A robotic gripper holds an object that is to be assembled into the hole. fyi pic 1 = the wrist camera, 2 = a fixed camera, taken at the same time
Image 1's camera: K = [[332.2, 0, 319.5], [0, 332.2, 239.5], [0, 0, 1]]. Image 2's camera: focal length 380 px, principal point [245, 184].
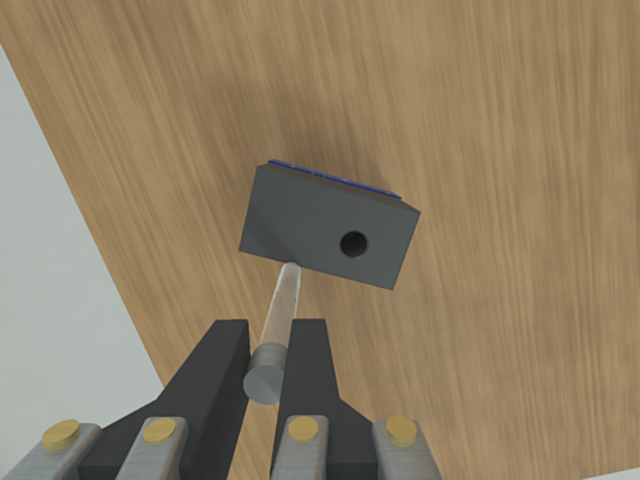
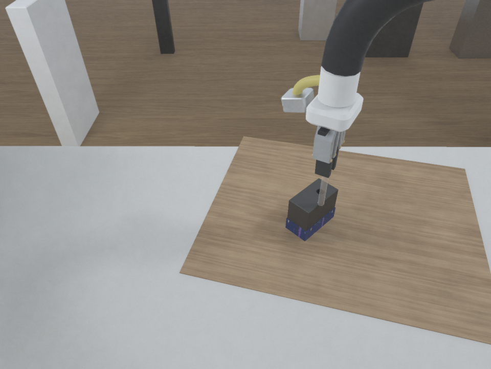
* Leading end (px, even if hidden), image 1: [291, 271]
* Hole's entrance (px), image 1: [353, 245]
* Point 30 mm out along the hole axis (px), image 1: [361, 265]
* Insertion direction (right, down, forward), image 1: [-0.01, -0.26, 0.97]
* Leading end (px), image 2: [320, 204]
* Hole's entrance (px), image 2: [320, 191]
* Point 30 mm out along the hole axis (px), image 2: [322, 178]
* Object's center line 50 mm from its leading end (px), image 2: [324, 181]
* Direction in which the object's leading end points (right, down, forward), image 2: [0.01, 0.74, 0.67]
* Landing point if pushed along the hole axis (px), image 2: [320, 205]
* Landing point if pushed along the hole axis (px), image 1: [291, 269]

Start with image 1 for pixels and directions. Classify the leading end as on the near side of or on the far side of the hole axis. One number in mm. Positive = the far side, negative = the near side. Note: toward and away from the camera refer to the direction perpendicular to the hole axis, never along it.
11.4

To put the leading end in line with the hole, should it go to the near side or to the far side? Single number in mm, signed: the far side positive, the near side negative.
-11.4

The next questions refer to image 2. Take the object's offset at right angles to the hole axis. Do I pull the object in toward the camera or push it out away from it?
Push it out away from the camera, 33.4 mm.

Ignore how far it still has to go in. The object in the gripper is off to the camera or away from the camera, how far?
To the camera, 33.4 mm.
